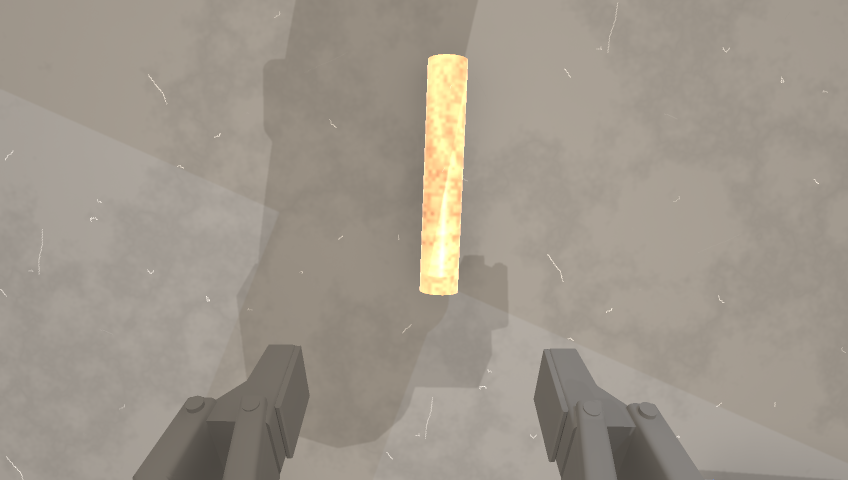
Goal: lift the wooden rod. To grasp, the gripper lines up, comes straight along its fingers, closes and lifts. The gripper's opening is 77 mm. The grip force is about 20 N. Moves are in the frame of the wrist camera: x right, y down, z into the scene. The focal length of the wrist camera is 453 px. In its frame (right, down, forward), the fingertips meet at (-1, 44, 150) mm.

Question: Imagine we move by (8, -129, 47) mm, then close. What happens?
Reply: The fingers miss it, and close on air.

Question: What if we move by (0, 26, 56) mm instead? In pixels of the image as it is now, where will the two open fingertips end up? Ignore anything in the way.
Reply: (337, 392) and (506, 394)

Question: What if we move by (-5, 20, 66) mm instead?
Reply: (330, 373) and (491, 375)

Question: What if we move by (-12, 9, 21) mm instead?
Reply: (287, 379) and (491, 382)

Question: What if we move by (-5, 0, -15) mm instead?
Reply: (277, 386) and (535, 389)

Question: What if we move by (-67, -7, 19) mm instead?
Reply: (138, 337) and (344, 340)

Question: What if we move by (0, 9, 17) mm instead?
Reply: (317, 381) and (526, 384)
